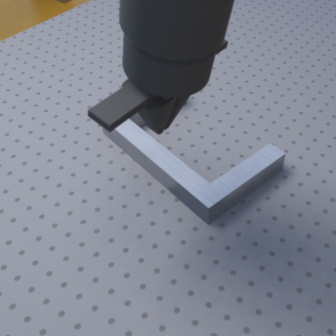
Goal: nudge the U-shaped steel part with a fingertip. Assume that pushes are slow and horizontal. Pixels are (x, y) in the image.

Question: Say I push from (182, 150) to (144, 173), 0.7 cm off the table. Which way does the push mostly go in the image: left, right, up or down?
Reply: left

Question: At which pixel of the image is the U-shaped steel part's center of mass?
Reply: (177, 149)

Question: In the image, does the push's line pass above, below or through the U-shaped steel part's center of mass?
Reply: Through it

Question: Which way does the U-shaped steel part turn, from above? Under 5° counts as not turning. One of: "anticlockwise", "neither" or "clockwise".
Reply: neither
